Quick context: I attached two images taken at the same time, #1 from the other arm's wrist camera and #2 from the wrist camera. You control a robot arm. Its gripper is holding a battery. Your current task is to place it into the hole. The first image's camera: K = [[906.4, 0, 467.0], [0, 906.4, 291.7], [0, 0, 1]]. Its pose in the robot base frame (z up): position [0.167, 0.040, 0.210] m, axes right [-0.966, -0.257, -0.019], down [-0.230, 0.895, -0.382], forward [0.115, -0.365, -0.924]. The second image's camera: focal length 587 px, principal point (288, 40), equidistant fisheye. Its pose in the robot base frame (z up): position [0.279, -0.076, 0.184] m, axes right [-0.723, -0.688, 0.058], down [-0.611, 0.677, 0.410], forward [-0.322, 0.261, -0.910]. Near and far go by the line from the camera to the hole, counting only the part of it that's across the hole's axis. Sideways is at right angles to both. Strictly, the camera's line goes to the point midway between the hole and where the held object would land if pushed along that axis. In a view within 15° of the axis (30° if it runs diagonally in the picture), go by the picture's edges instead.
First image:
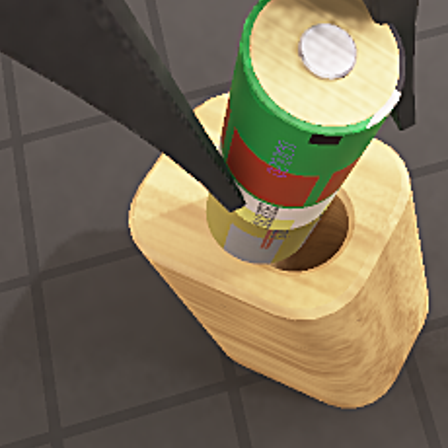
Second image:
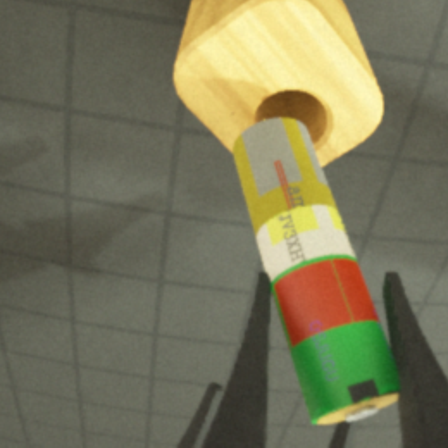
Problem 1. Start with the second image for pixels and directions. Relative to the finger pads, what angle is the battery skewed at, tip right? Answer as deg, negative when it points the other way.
-16
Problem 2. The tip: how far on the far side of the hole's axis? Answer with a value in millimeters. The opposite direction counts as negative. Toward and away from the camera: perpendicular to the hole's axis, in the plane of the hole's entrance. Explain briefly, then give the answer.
The second image: tip at (270, 141), hole at (291, 124)
The first image: tip at (259, 213), hole at (297, 222)
Let g be the gap along the axis, d the offset away from the second image's camera, and s the offset to the right in the second image
s ≈ -5.4 mm
In the second image it looks 3.4 mm out along the axis: 0.54 g + 0.84 d + 0.03 s = 3.4
In the first image it looks 3.8 mm out along the axis: 0.49 g - 0.86 d + 0.12 s = 3.8
Solving: g = 7.8 mm, d = -0.7 mm
So: -0.7
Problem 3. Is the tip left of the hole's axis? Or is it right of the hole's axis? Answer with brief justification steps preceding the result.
Tip at (270, 141), hole at (291, 124)
Gap along the axis ≈ 7.8 mm
Pushed straight in, it lands at (269, 124)
Its miss has a component of 21.6 px left
Scale that way ≈ 4.04 px/mm
Offset = 21.6 / 4.04 = 5.3 mm
So: left
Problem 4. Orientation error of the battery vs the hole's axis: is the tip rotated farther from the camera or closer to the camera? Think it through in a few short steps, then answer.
If it were straight, the battery would be seen about 34° from end-on
It's seen about 55° from end-on
Its tail end leans 55 - 34 = 21° farther from the camera, so its tip points closer to the camera
So: closer
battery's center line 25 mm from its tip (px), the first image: (278, 169)
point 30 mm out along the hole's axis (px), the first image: (259, 134)
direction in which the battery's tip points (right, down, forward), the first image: [-0.32, 0.19, 0.93]
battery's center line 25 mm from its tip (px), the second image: (299, 232)
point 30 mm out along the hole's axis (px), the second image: (300, 202)
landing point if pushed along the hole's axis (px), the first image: (269, 233)
